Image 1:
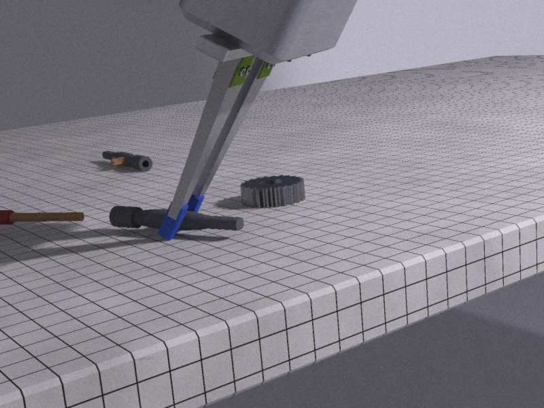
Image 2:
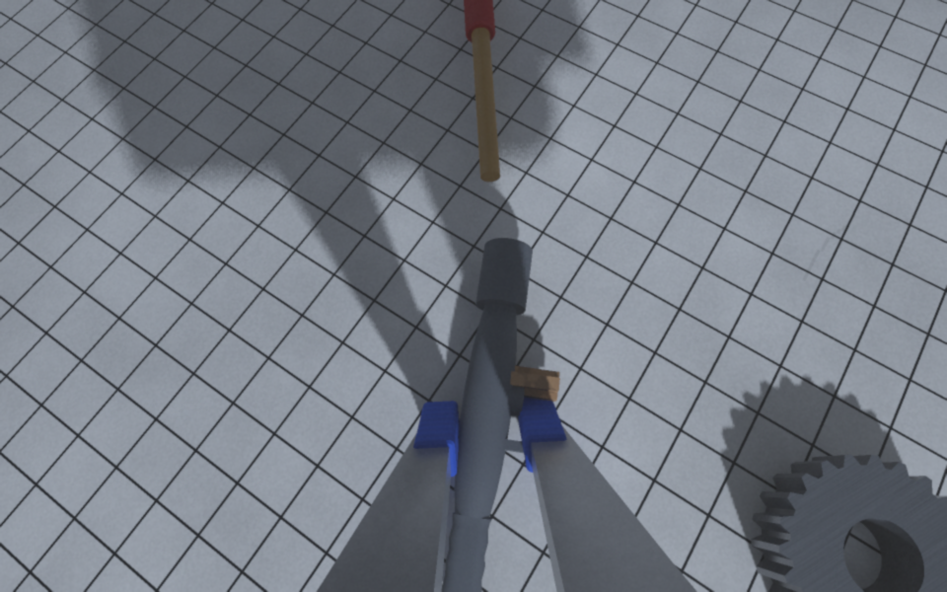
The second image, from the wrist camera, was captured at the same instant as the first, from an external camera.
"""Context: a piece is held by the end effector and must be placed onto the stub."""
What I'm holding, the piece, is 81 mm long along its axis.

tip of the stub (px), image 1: [81, 216]
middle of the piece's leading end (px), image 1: [115, 216]
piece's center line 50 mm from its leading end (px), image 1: [190, 220]
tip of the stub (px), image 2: [490, 176]
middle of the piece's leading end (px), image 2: [508, 247]
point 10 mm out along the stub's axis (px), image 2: [492, 212]
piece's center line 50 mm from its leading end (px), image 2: [479, 463]
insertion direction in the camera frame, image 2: [-0.05, -0.94, 0.33]
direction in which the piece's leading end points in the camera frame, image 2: [0.15, -0.94, 0.31]
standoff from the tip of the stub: 19.5 mm
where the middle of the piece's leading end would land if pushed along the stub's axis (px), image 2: [503, 177]
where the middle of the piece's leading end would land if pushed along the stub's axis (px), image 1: [85, 216]
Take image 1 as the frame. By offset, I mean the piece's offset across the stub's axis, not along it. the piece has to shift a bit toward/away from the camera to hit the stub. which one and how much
toward, 3.3 mm
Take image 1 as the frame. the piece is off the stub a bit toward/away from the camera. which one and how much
away, 3.3 mm
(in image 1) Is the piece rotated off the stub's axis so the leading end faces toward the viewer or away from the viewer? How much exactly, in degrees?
away, 11°
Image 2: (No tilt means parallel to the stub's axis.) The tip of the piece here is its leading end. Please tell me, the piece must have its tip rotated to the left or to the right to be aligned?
To the left.
